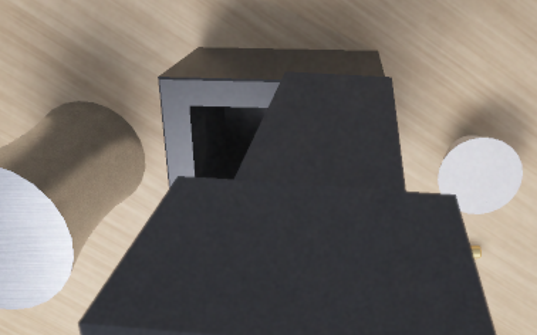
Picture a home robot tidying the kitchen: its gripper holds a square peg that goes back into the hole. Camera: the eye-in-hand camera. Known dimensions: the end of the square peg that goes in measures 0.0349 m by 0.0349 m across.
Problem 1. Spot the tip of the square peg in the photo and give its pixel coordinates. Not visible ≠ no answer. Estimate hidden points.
x=335, y=123
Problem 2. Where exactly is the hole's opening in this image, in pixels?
x=242, y=155
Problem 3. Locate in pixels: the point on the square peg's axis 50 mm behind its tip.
x=326, y=190
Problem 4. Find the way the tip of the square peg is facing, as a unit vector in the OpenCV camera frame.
[0.09, -0.45, 0.89]
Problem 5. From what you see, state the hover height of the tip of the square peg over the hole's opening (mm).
2 mm
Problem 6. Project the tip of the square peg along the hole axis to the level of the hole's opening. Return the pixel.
x=335, y=121
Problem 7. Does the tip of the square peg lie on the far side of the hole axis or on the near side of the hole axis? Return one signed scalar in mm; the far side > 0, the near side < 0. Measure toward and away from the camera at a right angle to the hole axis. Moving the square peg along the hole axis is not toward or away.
-22
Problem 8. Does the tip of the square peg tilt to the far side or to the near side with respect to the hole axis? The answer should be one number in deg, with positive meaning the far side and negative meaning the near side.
-4
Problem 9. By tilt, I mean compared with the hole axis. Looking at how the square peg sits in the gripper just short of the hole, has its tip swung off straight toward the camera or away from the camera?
Its tip has swung 4° toward the camera.
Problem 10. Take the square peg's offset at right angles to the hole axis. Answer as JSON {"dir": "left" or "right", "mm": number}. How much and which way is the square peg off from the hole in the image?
{"dir": "right", "mm": 28}
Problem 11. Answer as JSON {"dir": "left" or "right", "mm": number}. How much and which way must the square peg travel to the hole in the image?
{"dir": "left", "mm": 28}
